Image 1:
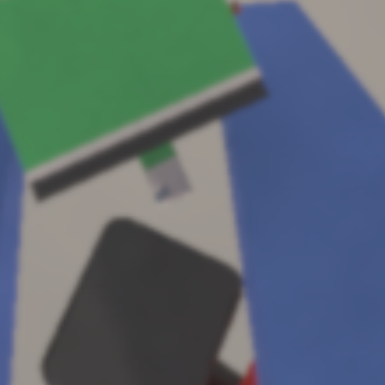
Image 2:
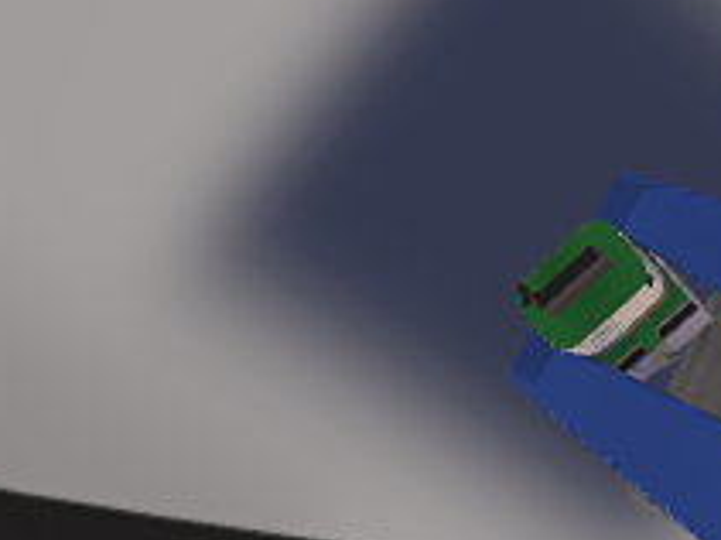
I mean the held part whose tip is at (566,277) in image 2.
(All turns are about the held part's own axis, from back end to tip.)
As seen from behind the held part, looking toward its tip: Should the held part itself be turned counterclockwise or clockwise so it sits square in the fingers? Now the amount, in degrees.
clockwise, 20 degrees
